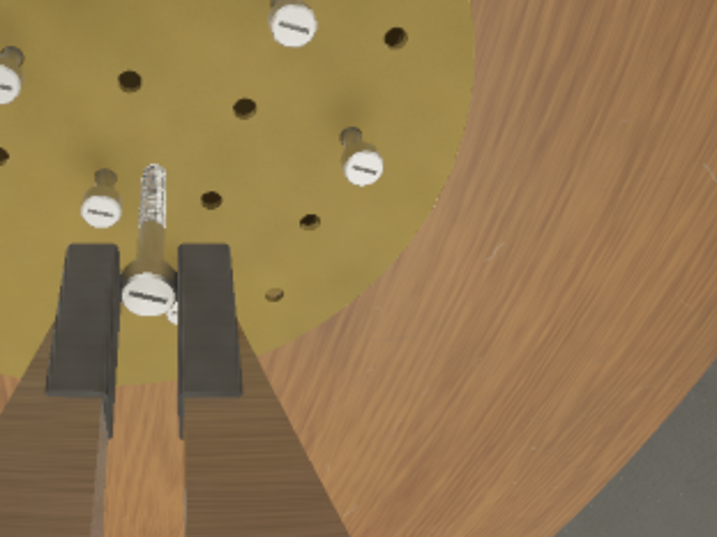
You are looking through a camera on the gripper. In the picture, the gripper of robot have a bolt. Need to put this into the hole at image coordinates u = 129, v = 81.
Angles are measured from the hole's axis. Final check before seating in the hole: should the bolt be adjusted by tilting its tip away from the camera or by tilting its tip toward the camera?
It should be adjusted by tilting its tip 2° toward the camera.

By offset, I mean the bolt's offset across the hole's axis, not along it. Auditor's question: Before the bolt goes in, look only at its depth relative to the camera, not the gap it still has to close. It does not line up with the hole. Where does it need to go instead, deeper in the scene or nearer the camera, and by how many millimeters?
Nearer the camera, 9.0 mm

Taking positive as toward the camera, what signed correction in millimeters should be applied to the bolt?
+9.0 mm

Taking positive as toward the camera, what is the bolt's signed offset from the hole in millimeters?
-9.0 mm

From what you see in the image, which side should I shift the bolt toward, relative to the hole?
The left
